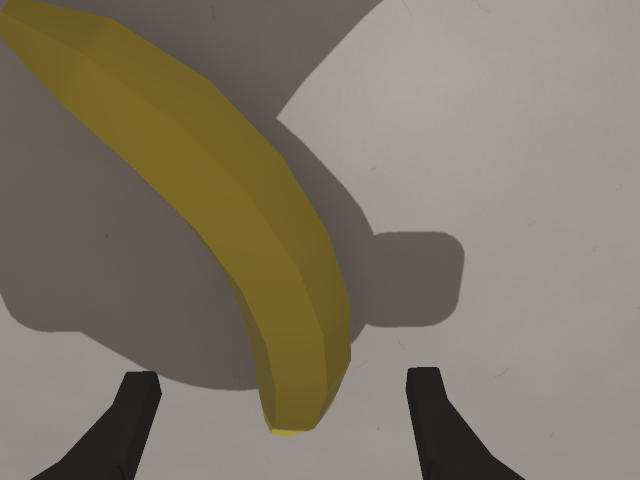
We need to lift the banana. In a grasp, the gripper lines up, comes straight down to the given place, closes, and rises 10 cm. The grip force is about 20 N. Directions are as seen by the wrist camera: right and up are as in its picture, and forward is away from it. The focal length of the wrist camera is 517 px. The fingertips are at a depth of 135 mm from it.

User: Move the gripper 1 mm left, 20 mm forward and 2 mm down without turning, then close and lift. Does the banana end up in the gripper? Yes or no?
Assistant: Yes

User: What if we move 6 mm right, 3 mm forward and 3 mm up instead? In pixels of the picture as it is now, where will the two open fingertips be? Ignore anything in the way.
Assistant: (186, 369) and (426, 365)

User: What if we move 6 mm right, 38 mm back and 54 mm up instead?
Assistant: (132, 150) and (474, 145)

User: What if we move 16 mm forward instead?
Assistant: (176, 367) and (397, 364)
